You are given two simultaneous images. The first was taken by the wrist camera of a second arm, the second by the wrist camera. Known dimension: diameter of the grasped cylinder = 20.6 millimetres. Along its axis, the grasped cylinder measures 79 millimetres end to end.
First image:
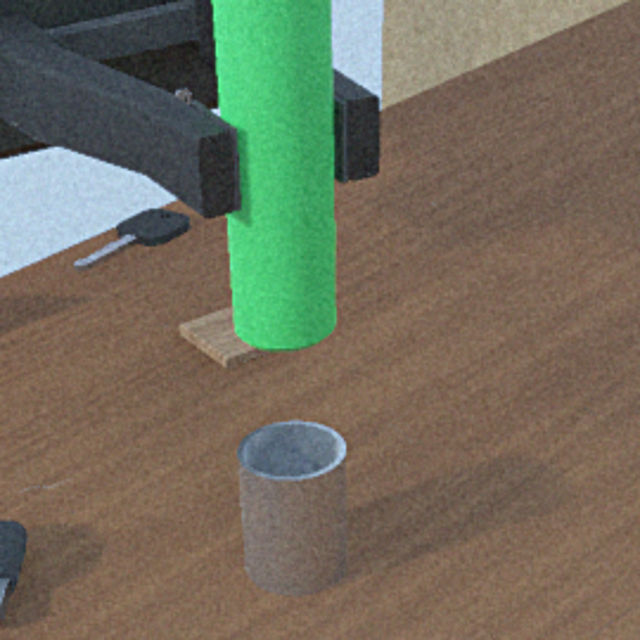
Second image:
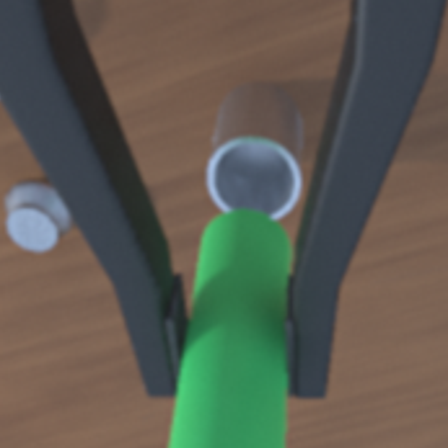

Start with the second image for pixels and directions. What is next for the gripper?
It's lined up and straight, so slide it straight in.
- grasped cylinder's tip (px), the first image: [285, 331]
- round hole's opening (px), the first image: [291, 449]
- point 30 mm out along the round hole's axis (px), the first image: [285, 326]
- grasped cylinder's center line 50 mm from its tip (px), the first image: [275, 84]
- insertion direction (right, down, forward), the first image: [0.11, 0.80, 0.59]
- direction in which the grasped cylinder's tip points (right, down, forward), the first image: [0.11, 0.80, 0.59]
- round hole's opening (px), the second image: [254, 181]
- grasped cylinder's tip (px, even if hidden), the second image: [247, 245]
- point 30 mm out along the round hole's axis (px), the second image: [247, 248]
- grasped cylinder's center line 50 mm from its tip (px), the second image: [233, 391]
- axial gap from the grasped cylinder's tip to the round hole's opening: 28.7 mm
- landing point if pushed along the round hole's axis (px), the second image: [253, 181]
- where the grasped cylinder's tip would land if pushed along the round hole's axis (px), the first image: [290, 449]
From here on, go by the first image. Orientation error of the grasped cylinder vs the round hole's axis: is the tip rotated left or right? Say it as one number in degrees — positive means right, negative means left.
0
